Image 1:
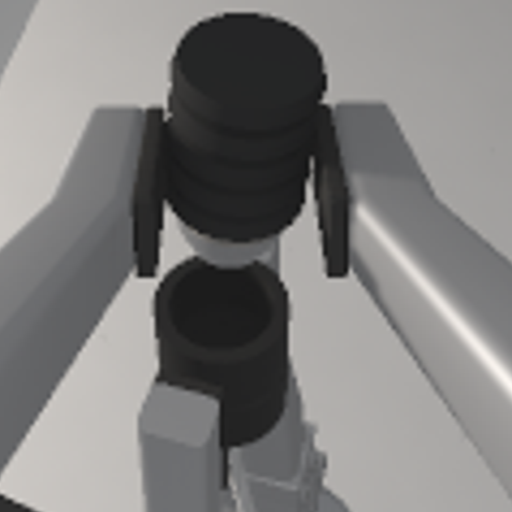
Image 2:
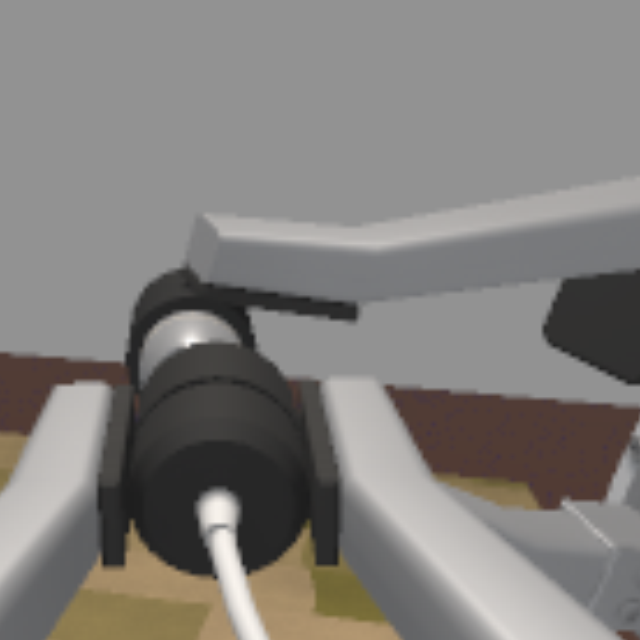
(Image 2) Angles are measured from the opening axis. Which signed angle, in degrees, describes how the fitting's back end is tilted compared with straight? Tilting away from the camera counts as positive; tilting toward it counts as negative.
+6°

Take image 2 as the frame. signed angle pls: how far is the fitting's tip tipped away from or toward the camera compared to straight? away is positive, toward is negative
-6°

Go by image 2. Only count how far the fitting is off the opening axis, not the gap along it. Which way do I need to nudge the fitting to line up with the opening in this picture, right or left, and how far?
Right, 3.0 mm
